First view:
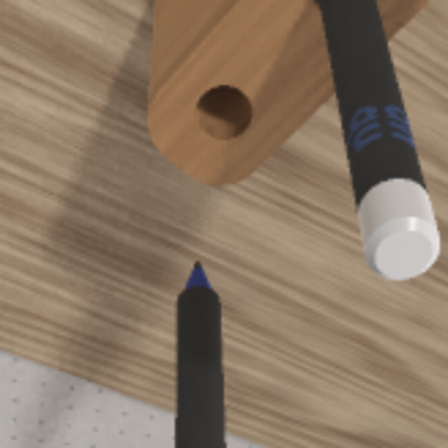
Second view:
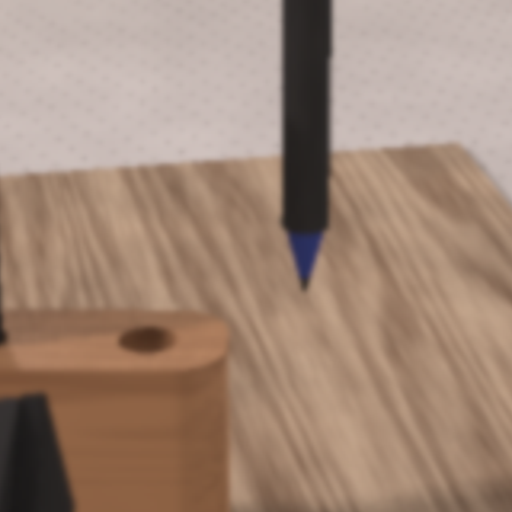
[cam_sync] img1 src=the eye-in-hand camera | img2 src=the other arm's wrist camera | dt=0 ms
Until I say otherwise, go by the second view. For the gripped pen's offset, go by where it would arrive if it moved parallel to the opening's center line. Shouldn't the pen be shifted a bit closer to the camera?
Yes

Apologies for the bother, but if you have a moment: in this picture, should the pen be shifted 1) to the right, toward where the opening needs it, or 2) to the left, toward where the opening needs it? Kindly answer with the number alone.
2

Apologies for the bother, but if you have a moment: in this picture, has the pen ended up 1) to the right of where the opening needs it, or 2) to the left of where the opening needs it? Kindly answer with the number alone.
1
